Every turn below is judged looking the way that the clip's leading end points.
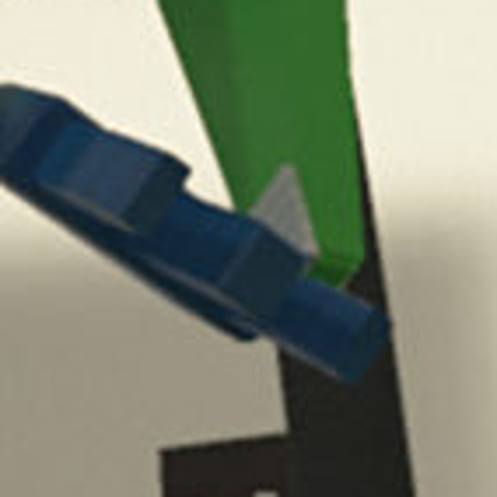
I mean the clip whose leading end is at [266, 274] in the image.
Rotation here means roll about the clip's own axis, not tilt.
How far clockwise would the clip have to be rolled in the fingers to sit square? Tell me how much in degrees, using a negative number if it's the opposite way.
19
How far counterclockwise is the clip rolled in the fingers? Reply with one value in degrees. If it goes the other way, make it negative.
19
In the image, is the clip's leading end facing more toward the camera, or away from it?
toward
